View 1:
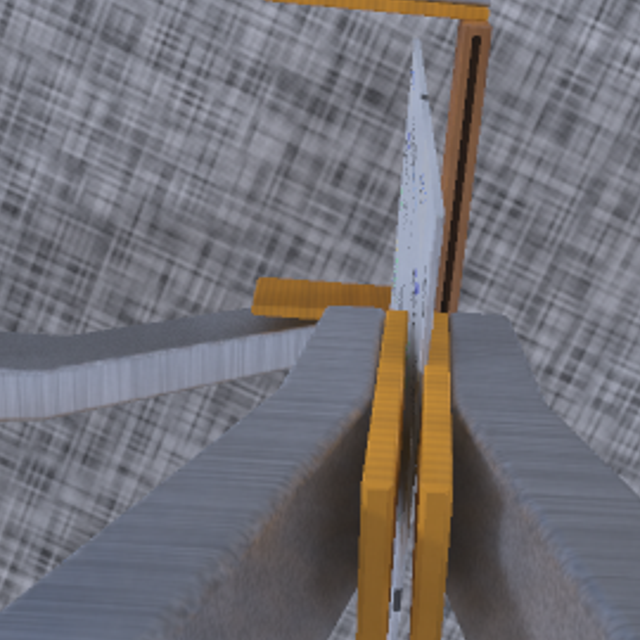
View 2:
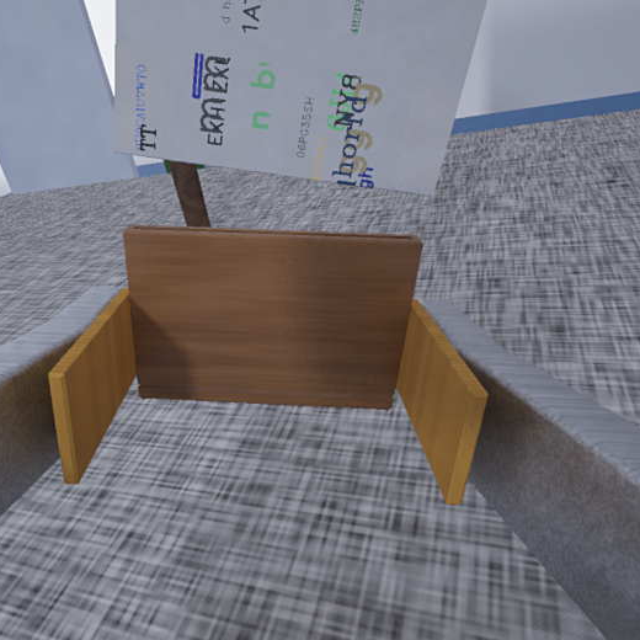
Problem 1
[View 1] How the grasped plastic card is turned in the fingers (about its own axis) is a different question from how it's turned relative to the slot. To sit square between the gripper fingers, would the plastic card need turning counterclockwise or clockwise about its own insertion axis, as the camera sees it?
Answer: Counterclockwise
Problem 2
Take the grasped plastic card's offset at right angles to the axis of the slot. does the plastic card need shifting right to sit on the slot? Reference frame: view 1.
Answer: yes
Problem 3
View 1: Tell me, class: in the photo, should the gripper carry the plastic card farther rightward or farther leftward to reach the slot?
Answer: It should carry it farther rightward.
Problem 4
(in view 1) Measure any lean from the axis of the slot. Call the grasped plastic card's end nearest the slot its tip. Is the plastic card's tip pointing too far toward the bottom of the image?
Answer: No
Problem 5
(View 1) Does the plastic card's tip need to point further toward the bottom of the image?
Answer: Yes
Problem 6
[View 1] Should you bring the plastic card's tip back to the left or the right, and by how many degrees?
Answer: The right, 2°
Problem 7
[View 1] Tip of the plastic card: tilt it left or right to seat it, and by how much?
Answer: Right by 2°
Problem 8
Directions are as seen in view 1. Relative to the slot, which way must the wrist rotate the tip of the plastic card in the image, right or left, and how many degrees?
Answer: Right, 2 degrees
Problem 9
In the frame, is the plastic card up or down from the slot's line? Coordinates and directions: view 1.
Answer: It's up from the line in the frame.
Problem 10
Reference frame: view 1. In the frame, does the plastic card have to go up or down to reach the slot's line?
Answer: It has to go down in the frame.
